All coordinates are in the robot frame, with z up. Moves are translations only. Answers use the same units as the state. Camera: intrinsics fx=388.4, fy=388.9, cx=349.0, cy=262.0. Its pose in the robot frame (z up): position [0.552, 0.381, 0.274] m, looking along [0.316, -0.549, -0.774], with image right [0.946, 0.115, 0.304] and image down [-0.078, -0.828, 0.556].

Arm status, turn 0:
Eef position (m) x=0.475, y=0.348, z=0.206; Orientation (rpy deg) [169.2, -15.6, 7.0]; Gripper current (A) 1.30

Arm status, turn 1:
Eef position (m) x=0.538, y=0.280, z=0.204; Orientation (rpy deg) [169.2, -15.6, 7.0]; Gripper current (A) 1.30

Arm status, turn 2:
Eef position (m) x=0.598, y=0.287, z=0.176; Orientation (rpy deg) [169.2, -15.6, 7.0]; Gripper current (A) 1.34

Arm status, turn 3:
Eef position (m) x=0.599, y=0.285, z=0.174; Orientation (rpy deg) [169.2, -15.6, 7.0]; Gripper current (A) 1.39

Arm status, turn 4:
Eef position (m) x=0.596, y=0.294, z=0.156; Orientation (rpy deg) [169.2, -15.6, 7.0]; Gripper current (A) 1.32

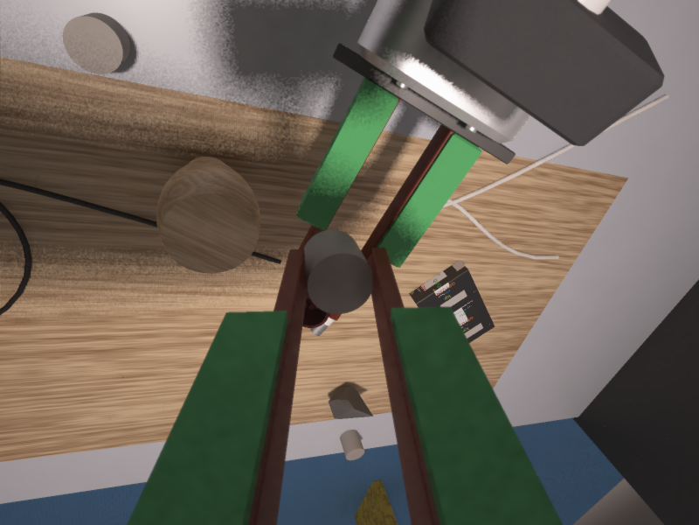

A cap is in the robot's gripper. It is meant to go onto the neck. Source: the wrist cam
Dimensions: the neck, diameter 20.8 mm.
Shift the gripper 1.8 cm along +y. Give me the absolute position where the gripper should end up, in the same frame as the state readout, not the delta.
x=0.596, y=0.312, z=0.156
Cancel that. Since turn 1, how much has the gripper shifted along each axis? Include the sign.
x=0.058, y=0.014, z=-0.048
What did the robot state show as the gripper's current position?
x=0.596, y=0.294, z=0.156
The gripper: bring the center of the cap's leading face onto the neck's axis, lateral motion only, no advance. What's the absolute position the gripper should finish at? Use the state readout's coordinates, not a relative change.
x=0.587, y=0.250, z=0.161
